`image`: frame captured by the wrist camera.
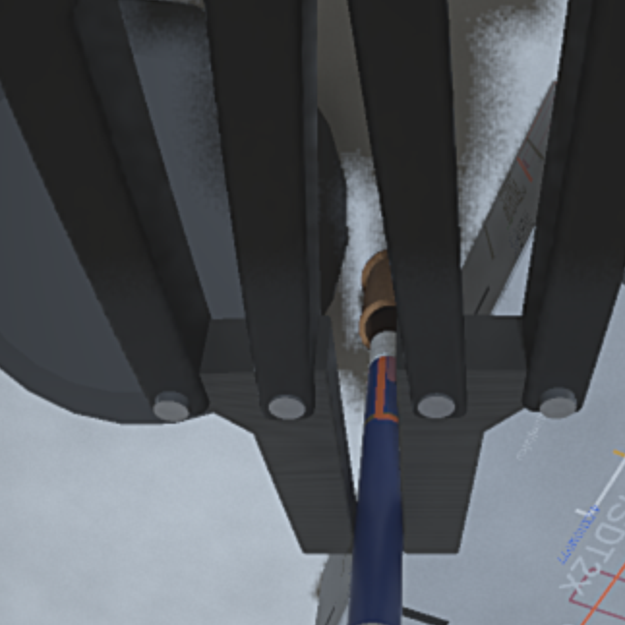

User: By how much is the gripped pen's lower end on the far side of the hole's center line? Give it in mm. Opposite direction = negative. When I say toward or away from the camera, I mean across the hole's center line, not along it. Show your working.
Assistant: Leading end at [388, 345], hole at [390, 329]
Gap along the axis ≈ 12.5 mm
Pushed straight in, it lands at [390, 325]
Its miss has a component of 3.5 px toward the camera
Scale that way ≈ 3.73 px/mm
Offset = 3.5 / 3.73 = 0.9 mm
Final answer: -0.9

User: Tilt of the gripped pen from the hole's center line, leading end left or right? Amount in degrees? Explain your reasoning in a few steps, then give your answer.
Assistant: Leading end at [388, 345]
50 mm back along its center line: [381, 480]
If it were straight, that would be at [377, 454]
The difference has a component of 6.0 px right
At about 5.5 px/mm, that's 6.0 / 5.5 = 1.1 mm
Its back end leans asin(1.1 / 50) = 1° that way, so its leading end points left
Final answer: Left, 1 deg

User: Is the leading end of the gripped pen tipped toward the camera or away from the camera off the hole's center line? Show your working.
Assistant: Leading end at [388, 345]
50 mm back along its center line: [381, 480]
If it were straight, that would be at [377, 454]
The difference has a component of 26.5 px away from the camera
At about 4.68 px/mm, that's 26.5 / 4.68 = 5.7 mm
Its back end leans asin(5.7 / 50) = 7° that way, so its leading end points toward the camera
Final answer: Toward
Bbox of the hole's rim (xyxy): [364, 305, 415, 352]
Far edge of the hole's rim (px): [387, 352]
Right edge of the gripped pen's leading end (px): [402, 346]
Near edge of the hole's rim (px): [392, 305]
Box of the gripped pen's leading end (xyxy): [375, 333, 402, 357]
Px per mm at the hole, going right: 4.1
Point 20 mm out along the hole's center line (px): [386, 362]
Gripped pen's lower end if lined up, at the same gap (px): [388, 349]
